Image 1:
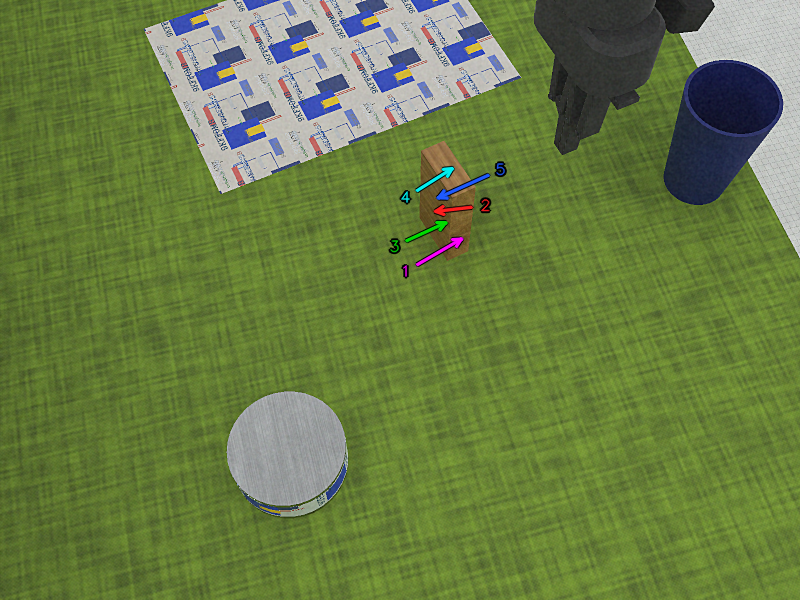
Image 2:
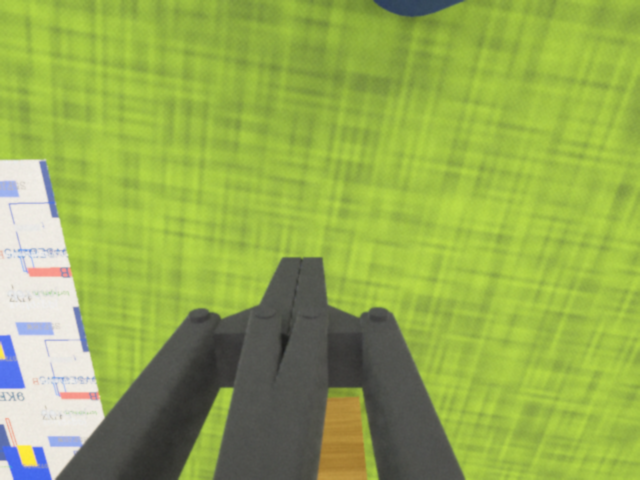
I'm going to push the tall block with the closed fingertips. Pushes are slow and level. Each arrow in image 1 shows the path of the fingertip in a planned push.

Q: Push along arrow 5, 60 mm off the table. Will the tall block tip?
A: Yes
